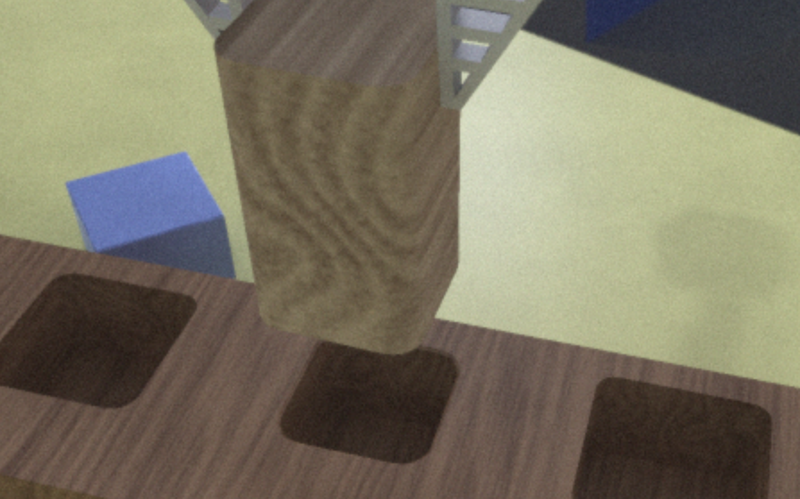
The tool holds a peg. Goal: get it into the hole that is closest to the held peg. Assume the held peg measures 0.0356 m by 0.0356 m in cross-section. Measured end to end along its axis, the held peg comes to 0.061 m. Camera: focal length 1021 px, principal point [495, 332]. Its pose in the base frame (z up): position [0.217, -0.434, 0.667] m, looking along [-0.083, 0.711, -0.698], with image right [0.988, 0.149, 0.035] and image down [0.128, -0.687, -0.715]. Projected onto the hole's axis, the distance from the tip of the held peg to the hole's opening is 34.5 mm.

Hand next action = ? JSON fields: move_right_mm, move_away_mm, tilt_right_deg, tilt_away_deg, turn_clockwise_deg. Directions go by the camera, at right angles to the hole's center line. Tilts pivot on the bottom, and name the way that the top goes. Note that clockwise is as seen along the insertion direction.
{"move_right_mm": 0.2, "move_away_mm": 0.1, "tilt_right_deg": 0, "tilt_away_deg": 0, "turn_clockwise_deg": -2}
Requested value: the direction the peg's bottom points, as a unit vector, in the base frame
[0.00, 0.00, -1.00]
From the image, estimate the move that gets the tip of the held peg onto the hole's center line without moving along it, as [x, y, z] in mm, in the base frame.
[0.2, 0.1, 0.0]
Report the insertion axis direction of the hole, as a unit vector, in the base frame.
[0.00, 0.00, -1.00]
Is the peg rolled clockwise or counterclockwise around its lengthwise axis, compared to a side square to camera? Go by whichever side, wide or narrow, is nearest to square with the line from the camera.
Clockwise
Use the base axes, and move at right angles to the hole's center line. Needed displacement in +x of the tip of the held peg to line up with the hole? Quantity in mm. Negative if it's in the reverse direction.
+0.2
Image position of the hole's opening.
[371, 393]
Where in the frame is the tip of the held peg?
[362, 285]
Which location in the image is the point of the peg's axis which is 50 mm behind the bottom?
[346, 78]
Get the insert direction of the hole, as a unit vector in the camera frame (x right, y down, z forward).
[-0.03, 0.72, 0.70]
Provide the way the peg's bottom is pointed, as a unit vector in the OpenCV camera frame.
[-0.03, 0.72, 0.70]
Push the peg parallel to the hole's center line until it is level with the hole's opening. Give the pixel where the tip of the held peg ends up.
[370, 394]
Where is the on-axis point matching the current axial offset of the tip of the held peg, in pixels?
[363, 285]
